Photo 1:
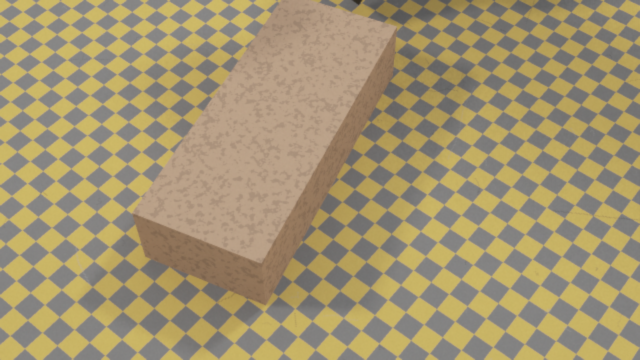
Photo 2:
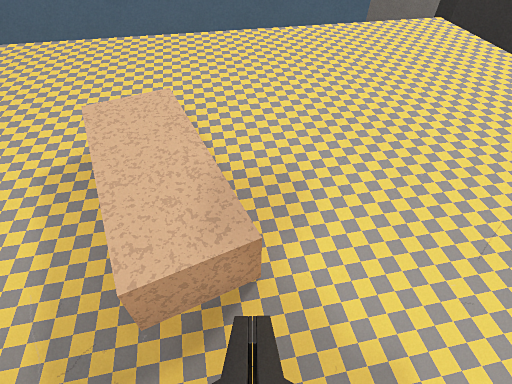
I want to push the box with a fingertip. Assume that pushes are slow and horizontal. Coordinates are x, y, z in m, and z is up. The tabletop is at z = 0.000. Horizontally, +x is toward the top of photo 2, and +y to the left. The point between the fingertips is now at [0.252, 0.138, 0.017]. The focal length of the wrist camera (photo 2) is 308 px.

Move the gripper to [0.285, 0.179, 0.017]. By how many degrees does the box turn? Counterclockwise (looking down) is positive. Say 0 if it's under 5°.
-8

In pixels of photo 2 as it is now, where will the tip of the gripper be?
[164, 259]

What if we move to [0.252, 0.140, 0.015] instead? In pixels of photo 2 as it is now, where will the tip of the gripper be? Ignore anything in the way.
[248, 337]
